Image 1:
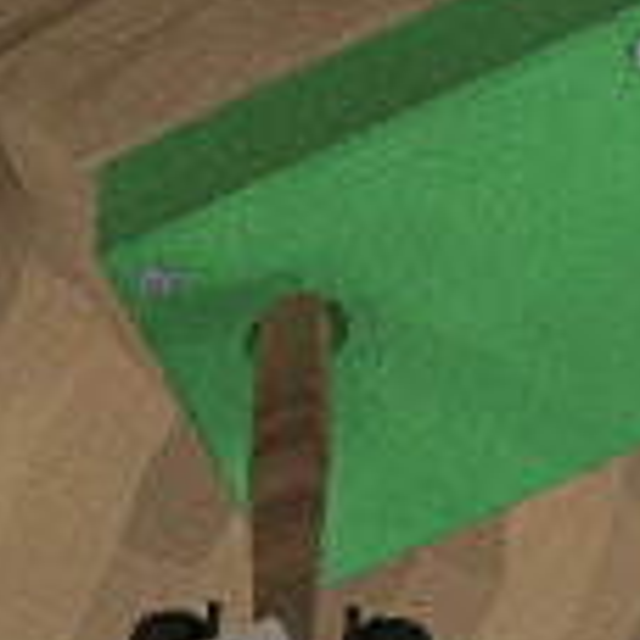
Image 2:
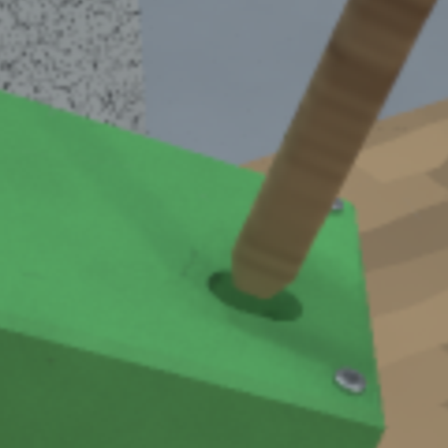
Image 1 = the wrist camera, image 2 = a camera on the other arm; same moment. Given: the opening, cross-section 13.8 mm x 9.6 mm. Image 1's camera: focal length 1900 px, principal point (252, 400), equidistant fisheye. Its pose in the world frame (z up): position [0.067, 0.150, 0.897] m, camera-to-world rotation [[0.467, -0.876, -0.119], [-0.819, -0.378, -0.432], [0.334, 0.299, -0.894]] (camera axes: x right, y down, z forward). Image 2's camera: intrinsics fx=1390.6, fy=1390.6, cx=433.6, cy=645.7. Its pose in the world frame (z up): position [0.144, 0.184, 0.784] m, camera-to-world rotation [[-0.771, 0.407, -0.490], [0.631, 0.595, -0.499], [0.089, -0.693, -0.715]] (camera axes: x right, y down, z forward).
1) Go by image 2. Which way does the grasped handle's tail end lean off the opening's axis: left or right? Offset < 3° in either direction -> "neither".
Right
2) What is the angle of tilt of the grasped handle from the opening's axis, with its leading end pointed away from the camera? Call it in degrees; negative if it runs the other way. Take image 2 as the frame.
1.9
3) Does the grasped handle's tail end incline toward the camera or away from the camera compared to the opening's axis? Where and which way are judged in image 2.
Toward
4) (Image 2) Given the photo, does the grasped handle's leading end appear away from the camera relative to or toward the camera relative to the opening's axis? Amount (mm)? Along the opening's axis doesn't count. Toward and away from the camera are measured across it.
Toward, 6.8 mm
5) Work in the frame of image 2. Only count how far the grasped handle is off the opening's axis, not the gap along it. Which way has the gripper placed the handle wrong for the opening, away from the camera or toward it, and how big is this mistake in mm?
Toward the camera, 6.8 mm.
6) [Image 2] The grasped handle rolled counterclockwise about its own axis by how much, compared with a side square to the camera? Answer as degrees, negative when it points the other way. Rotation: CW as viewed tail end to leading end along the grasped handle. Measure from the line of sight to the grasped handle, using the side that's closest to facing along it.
13.9
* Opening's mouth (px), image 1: (296, 336)
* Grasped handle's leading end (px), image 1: (293, 303)
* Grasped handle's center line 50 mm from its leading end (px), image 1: (288, 494)
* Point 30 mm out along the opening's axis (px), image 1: (320, 443)
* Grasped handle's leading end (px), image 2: (252, 288)
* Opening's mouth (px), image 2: (255, 296)
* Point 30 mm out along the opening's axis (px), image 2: (326, 97)
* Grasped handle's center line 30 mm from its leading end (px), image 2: (346, 93)
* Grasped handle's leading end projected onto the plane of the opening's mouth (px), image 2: (241, 318)
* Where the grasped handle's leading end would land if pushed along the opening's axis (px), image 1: (290, 288)
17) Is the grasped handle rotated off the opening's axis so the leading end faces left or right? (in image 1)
Right
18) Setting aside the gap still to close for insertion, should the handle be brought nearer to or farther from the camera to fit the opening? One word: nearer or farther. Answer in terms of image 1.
farther
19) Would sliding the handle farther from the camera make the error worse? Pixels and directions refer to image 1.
No
